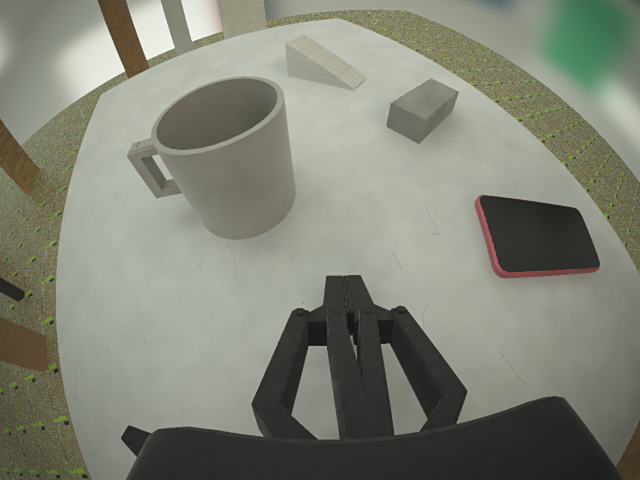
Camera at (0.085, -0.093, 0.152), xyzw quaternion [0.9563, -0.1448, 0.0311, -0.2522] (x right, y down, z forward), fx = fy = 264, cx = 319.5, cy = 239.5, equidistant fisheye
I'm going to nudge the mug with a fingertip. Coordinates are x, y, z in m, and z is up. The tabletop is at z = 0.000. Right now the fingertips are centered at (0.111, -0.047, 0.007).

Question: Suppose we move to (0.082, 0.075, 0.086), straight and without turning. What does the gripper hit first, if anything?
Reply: The mug
